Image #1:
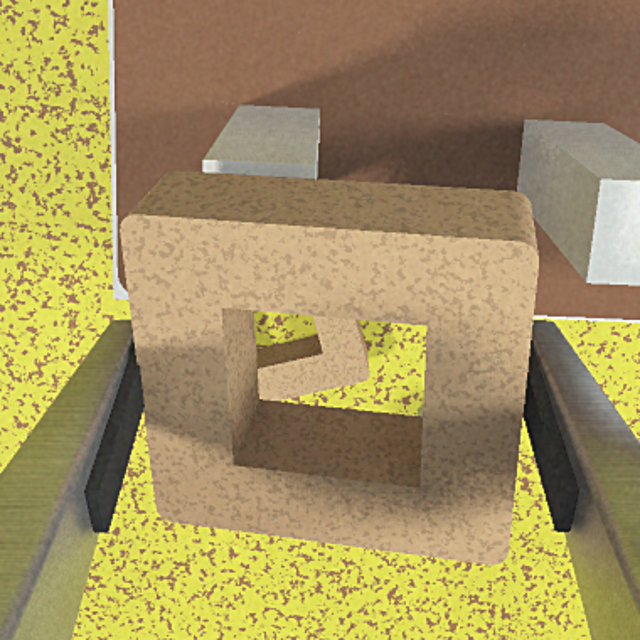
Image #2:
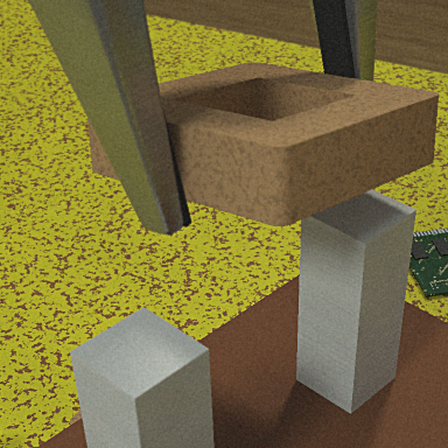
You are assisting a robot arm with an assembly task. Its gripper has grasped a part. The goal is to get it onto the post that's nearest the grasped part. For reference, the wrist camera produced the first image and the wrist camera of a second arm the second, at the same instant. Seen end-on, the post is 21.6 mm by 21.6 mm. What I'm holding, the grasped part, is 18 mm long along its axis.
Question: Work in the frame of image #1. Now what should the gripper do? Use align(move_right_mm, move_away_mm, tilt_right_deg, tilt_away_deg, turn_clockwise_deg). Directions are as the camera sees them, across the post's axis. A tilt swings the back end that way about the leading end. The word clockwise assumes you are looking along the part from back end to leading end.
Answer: align(-18.1, -17.2, 9, -10, 3)
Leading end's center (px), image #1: (340, 337)
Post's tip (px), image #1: (257, 216)
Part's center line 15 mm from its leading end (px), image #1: (326, 390)
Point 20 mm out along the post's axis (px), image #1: (247, 252)
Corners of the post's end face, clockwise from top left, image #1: (202, 159), (315, 165), (310, 270), (201, 265)
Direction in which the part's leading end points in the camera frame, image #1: [0.16, -0.38, 0.91]
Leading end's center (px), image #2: (264, 166)
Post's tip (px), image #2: (359, 210)
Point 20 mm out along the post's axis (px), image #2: (364, 143)
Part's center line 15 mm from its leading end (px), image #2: (264, 107)
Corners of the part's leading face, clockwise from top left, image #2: (87, 171), (252, 121), (438, 161), (281, 229)
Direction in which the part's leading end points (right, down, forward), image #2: [0.01, 0.88, 0.47]
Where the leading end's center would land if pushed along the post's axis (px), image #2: (264, 210)
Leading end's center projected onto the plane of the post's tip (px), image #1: (340, 306)
